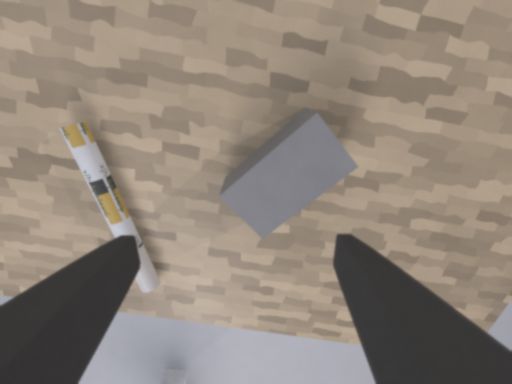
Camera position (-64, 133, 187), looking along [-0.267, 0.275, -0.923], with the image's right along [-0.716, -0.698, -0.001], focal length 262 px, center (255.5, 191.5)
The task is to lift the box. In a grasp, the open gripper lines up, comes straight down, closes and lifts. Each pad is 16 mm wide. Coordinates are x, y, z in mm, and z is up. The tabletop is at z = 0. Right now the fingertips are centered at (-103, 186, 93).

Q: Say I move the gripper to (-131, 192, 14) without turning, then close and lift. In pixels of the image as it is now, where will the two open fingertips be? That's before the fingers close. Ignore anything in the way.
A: (208, 214) and (321, 213)

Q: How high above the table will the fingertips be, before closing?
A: 14 mm

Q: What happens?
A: It slips out as the fingers close.
